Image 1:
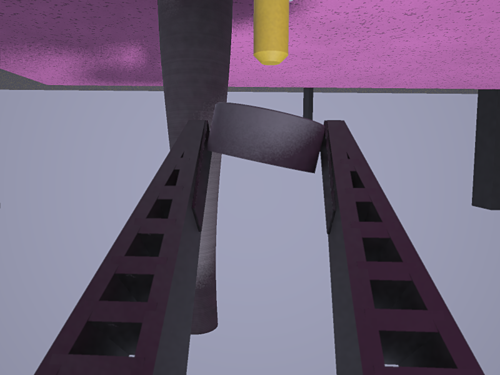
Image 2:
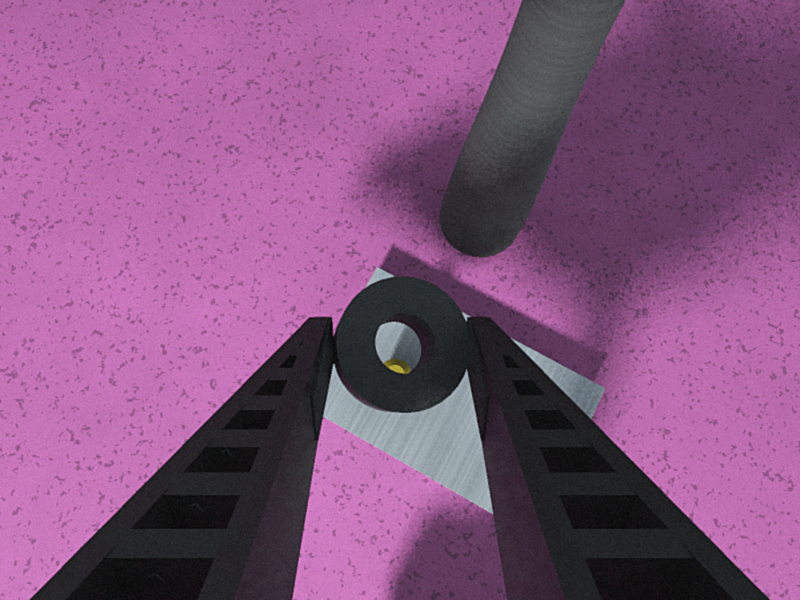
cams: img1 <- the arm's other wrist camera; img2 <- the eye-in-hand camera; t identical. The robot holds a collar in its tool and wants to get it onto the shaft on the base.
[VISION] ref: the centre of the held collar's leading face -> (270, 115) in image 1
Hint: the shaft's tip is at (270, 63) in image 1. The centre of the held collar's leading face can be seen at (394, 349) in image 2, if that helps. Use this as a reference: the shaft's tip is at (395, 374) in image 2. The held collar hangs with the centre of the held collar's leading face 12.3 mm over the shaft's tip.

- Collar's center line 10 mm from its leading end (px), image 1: (262, 153)
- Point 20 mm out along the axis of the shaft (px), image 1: (269, 144)
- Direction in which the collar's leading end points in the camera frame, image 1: [0.21, -0.97, -0.09]
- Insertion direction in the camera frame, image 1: [0.01, -1.00, -0.09]
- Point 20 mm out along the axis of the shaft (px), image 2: (394, 367)
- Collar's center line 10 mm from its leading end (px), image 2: (403, 344)
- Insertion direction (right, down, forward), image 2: [0.00, 0.21, 0.98]
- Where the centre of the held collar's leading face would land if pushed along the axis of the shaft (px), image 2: (394, 354)
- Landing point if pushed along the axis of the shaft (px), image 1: (271, 67)

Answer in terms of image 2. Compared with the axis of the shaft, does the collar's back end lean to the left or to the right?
Right

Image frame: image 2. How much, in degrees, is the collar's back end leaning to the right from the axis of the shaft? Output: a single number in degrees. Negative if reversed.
12

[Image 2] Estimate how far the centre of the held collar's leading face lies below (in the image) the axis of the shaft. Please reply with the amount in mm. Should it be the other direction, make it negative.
-5

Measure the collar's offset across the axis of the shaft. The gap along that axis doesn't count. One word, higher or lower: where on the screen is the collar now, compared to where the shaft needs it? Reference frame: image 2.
higher

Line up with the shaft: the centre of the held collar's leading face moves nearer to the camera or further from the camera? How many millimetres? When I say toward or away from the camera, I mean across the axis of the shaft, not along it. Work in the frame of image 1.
Nearer, 5 mm
